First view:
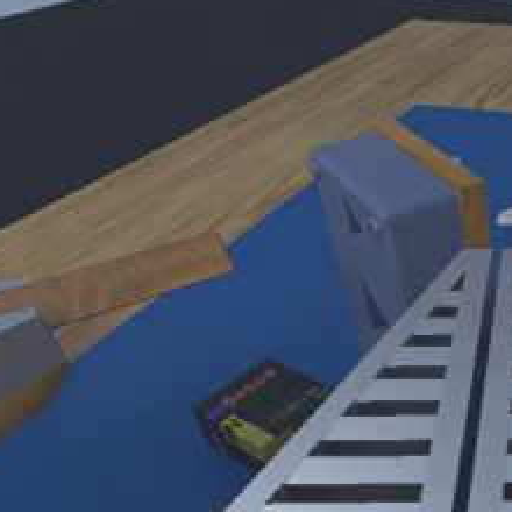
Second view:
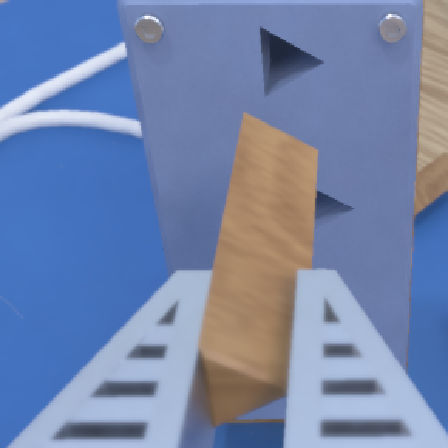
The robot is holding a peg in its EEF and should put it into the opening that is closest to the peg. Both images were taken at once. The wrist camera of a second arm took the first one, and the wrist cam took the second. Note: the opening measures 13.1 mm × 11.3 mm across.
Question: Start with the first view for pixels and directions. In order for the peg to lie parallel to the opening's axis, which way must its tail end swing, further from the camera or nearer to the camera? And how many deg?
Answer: 0 degrees
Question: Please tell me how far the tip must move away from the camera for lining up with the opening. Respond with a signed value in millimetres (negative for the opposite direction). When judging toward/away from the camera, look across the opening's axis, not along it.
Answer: 0.0
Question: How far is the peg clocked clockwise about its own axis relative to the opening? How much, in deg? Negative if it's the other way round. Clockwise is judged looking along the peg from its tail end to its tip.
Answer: 0
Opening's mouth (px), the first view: [352, 219]
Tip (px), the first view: [229, 257]
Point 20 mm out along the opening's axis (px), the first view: [277, 242]
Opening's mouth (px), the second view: [283, 62]
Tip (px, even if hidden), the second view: [271, 148]
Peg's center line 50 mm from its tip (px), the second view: [241, 368]
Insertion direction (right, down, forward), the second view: [-0.01, -0.68, 0.74]
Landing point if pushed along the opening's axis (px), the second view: [282, 62]
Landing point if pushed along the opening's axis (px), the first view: [352, 219]
